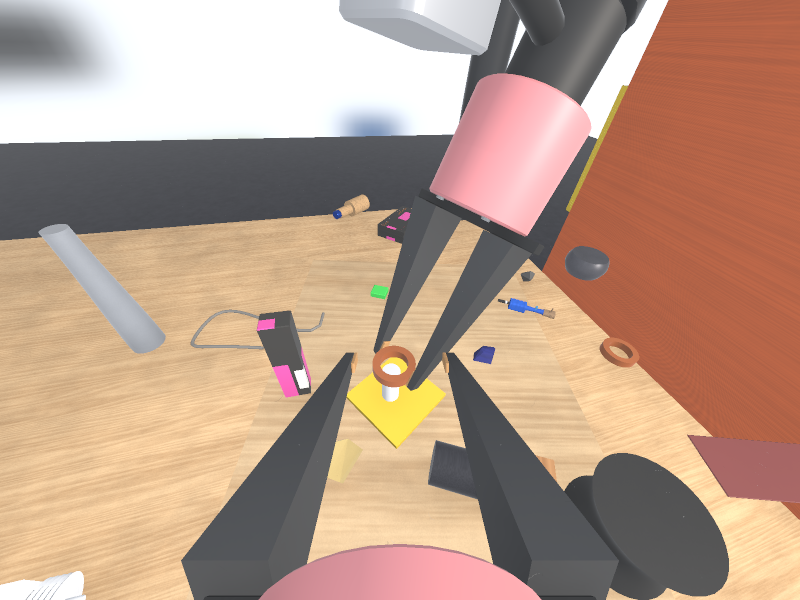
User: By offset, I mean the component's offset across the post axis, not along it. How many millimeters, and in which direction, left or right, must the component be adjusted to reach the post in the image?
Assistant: 2 mm, left

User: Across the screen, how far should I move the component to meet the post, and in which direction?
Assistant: 2 mm to the left

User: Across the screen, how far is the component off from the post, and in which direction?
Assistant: 2 mm to the right
